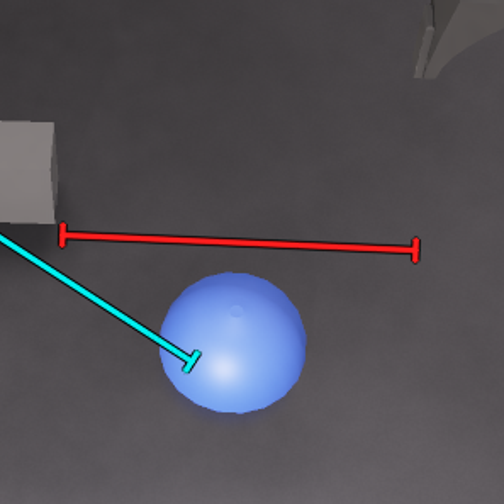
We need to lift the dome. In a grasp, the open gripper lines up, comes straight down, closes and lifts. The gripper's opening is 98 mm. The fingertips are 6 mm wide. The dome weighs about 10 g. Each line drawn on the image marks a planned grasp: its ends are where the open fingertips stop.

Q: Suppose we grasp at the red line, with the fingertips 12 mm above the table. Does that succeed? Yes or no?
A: No
